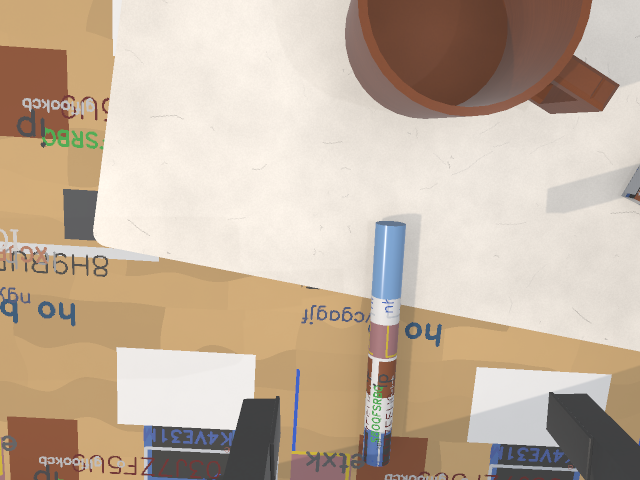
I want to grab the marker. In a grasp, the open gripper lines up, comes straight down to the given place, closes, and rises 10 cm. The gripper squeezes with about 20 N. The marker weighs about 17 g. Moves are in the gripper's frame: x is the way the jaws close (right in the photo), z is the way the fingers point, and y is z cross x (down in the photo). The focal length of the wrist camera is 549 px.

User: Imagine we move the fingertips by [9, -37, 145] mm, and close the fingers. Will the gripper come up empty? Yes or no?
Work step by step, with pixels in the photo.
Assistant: Open fingertips: [311, 209] and [455, 207]
Their height above the table: 9 mm
Way in: clear.
Between the pads: nothing. They close 2 mm to the side of it.
Answer: Yes

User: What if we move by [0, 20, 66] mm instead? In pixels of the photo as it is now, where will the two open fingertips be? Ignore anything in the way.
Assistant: [291, 376] and [476, 374]

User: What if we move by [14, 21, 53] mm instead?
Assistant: [326, 392] and [522, 389]

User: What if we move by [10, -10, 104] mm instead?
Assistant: [314, 280] and [477, 278]

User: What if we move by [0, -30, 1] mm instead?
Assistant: [277, 313] and [553, 309]

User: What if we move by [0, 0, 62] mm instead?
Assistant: [289, 333] and [482, 330]

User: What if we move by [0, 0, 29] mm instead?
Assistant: [285, 370] and [512, 367]

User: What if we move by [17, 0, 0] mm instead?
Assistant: [339, 413] and [606, 409]
